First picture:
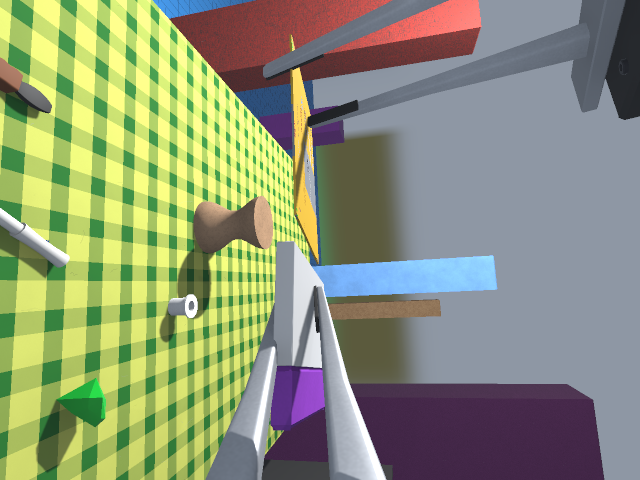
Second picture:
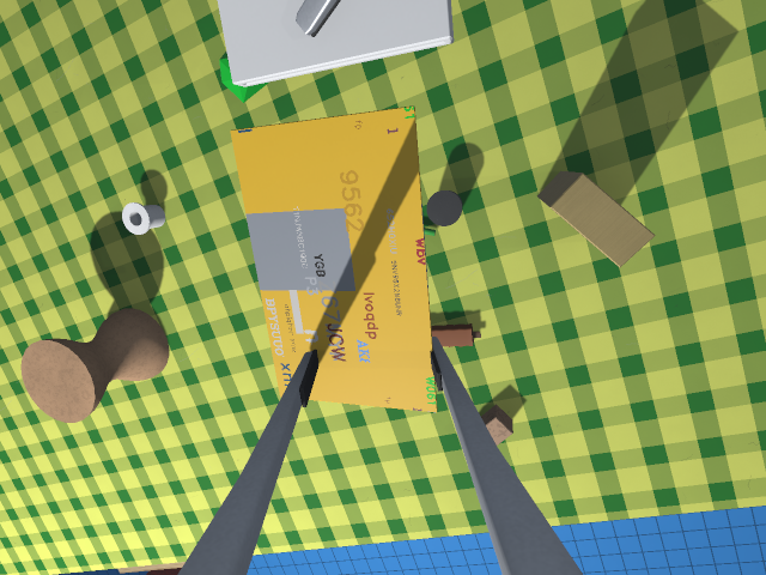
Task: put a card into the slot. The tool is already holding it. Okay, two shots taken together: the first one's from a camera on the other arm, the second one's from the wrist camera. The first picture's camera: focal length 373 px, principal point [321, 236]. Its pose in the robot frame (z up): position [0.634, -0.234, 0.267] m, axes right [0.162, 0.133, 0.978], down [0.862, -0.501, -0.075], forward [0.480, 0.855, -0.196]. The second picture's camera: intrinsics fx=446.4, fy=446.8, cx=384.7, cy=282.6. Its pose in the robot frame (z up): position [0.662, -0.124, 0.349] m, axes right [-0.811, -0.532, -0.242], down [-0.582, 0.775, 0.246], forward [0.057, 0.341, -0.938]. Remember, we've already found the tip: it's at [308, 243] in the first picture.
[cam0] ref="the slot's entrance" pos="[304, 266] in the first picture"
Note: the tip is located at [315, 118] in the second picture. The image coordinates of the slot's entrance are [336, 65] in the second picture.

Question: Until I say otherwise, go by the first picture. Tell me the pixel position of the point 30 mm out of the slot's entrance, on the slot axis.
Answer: [305, 194]
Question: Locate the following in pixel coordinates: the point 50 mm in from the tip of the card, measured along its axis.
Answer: [304, 141]
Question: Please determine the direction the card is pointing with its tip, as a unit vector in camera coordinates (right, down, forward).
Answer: [0.05, 0.92, -0.38]
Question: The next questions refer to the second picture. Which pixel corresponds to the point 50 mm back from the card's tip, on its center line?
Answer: [339, 297]
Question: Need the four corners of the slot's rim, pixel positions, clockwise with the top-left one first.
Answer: [247, 83], [438, 42], [439, 44], [250, 84]
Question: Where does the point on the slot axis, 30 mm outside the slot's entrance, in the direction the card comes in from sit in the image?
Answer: [352, 186]
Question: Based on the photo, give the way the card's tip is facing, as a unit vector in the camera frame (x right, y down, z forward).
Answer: [-0.10, -0.95, -0.29]
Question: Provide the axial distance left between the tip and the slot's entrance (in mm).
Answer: 12 mm
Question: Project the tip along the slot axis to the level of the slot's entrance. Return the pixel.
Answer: [308, 71]
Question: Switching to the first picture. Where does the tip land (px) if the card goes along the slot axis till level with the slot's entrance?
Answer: [308, 272]
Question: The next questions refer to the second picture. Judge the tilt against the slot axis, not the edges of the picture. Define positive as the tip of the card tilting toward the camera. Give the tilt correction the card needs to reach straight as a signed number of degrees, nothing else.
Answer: -3.4
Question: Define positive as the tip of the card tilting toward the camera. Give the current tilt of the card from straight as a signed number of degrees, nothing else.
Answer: 3.4
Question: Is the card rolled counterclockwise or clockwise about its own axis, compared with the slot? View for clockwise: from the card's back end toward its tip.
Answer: Counterclockwise
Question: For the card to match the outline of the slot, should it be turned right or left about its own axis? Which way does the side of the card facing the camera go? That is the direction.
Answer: Right
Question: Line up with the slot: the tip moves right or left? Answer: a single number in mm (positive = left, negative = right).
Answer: -7
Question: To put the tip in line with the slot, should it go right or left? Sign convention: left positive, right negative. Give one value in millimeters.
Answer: -7
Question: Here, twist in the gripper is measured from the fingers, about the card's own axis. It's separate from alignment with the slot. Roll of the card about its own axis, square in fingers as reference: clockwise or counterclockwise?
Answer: Counterclockwise
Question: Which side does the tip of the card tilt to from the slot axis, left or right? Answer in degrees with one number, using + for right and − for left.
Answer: 0.8
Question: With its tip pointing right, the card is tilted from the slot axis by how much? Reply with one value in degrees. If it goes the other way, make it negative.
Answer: 0.8
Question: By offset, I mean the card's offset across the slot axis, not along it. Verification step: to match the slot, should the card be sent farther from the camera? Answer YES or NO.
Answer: NO
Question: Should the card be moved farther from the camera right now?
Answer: No
